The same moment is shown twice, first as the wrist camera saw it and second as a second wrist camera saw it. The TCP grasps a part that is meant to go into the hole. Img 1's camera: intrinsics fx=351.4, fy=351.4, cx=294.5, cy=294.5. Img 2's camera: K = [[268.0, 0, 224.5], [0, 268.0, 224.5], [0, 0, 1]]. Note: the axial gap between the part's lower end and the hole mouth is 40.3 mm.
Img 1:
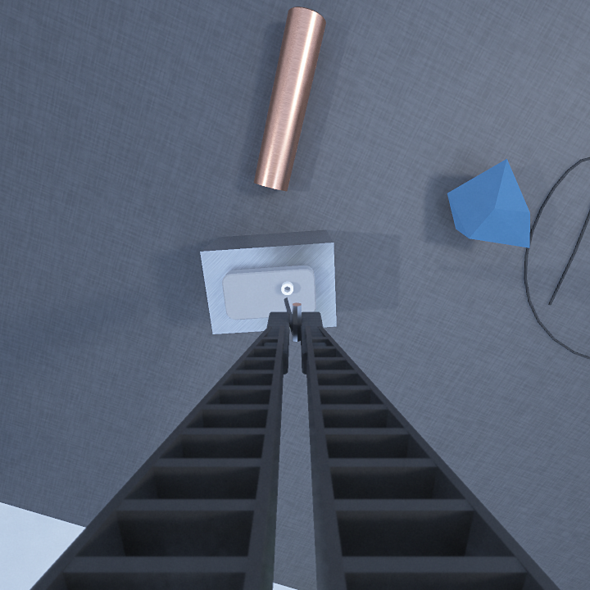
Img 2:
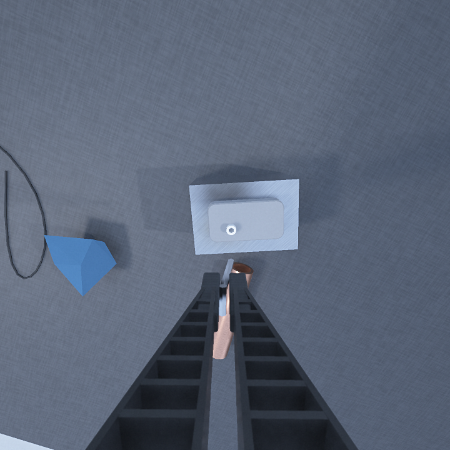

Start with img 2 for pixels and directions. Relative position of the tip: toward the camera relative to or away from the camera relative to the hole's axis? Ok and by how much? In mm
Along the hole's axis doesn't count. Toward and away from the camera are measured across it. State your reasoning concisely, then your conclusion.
Img 2: tip at [231, 261], hole at [231, 230]
Img 1: tip at [287, 300], hole at [287, 289]
Let g be the gap along the axis, d the offset away from img 2's camera, and s the offset to the right in img 2
s ≈ -1.3 mm
In img 2 it looks 18.3 mm out along the axis: 0.29 g + 0.96 d + 0.01 s = 18.3
In img 1 it looks 5.4 mm out along the axis: 0.3 g - 0.94 d + 0.13 s = 5.4
Solving: g = 40.2 mm, d = 6.9 mm
Answer: Away, 6.9 mm

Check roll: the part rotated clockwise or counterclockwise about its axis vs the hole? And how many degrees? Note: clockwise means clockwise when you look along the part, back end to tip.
Hard to tell from this view: somewhere between 20° clockwise and 18° counterclockwise. I'd look again from closer, or from another side.

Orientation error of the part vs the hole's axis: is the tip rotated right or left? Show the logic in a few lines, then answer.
Tip at [231, 261]
30 mm back along its center line: [224, 283]
If it were straight, that would be at [232, 285]
The difference has a component of 7.3 px left
At about 2.04 px/mm, that's 7.3 / 2.04 = 3.6 mm
Its back end leans asin(3.6 / 30) = 7° that way, so its tip points right
Answer: Right

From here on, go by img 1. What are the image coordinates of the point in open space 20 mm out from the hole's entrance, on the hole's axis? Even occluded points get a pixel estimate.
[286, 300]

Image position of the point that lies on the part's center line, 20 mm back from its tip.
[291, 317]

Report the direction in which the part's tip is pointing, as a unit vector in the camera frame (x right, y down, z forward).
[-0.12, -0.35, 0.93]

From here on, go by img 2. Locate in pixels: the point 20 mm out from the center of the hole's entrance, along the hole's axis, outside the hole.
[231, 239]

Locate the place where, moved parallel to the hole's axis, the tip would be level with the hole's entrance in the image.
[230, 239]

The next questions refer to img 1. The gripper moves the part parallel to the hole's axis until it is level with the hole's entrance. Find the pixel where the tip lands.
[288, 278]
